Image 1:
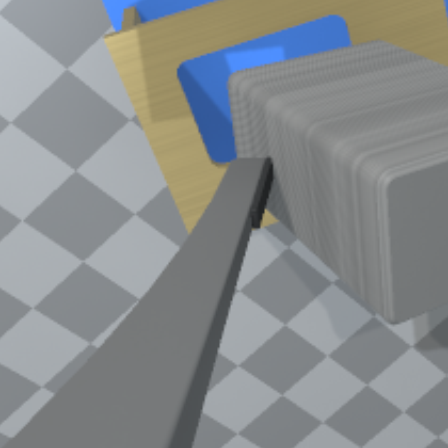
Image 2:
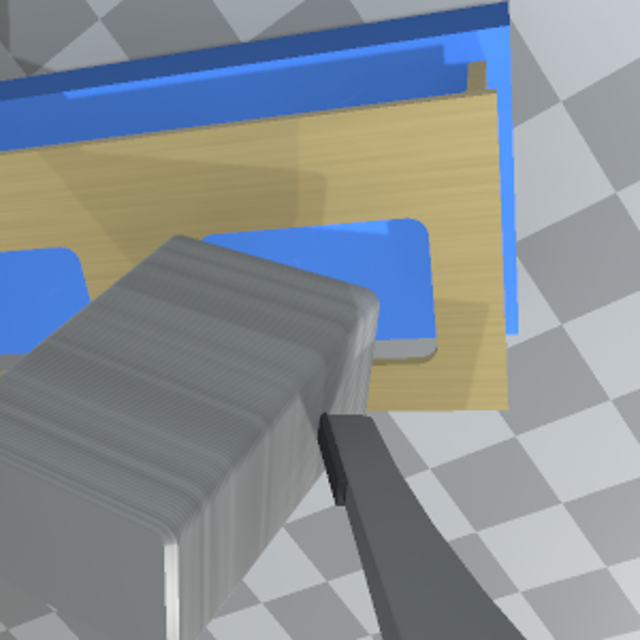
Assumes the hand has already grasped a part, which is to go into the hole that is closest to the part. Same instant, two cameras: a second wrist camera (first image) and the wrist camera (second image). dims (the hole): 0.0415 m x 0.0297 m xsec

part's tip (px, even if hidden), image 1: x=313, y=112
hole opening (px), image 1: x=277, y=93
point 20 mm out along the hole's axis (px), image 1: x=289, y=127
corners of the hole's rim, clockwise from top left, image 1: x=172, y=64, x=343, y=10, x=372, y=118, x=214, y=171
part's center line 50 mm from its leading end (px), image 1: x=439, y=190
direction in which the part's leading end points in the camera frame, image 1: [-0.53, -0.30, 0.80]
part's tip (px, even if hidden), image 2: x=268, y=325
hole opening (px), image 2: x=316, y=299
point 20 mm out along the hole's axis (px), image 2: x=299, y=354
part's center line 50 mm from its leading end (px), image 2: x=106, y=491
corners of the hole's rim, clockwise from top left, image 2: x=195, y=235, x=427, y=216, x=438, y=363, x=221, y=369
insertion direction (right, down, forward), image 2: [0.31, -0.53, 0.79]
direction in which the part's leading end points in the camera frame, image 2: [0.58, -0.52, 0.63]
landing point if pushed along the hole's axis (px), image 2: x=280, y=292
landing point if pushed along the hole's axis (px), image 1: x=305, y=91

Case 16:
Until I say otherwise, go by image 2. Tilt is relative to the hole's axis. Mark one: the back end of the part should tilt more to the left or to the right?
right

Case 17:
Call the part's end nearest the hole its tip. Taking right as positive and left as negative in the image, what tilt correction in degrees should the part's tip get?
-16°

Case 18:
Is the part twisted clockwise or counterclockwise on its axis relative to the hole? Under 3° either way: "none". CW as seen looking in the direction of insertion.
clockwise

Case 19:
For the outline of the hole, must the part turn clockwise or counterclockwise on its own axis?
counterclockwise

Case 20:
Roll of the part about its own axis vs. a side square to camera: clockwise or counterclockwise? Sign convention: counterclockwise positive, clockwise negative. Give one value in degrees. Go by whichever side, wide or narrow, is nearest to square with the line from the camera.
33

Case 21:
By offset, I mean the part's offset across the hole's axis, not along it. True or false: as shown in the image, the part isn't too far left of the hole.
False

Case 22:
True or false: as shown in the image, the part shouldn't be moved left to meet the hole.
True

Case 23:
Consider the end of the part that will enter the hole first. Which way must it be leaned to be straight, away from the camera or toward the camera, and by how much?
Away from the camera, 8°

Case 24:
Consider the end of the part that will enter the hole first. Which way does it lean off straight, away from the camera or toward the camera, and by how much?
Toward the camera, 8°

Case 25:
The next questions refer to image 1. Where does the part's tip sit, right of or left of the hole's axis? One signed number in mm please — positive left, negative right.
-6

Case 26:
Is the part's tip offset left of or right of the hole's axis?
right
